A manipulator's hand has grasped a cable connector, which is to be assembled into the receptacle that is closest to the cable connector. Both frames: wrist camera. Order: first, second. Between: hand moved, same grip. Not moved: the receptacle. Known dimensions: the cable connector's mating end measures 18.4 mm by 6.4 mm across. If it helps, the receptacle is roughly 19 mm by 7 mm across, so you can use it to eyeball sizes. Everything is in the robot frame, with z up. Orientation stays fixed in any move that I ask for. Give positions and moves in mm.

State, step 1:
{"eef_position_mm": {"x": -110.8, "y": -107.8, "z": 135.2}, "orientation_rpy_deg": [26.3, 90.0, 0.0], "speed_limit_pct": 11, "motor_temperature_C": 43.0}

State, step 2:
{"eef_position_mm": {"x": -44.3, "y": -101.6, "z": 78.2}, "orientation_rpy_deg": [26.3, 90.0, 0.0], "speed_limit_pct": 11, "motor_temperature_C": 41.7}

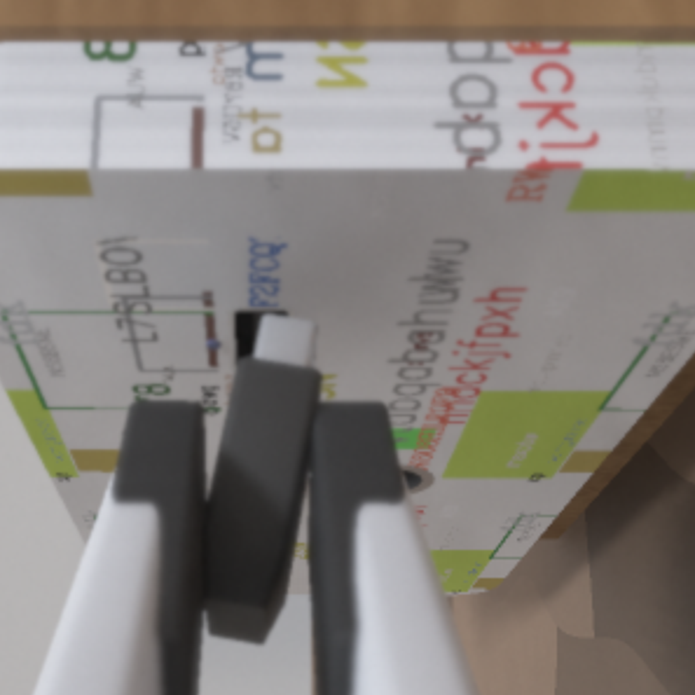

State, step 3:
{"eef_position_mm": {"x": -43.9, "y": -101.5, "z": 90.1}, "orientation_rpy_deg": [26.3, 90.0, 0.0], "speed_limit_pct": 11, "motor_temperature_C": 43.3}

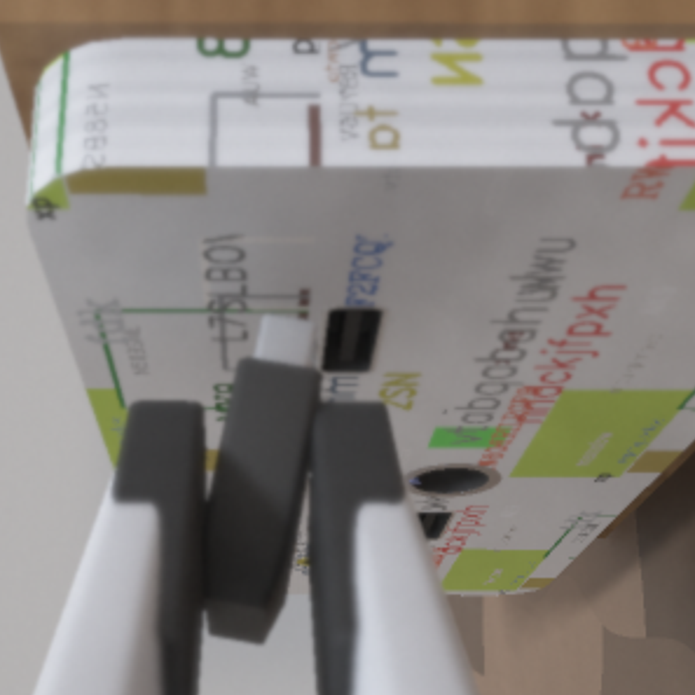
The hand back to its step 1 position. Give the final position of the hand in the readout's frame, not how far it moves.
{"x": -110.8, "y": -107.8, "z": 135.2}

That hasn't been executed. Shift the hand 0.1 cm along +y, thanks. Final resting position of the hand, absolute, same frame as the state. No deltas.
{"x": -43.9, "y": -100.5, "z": 90.1}
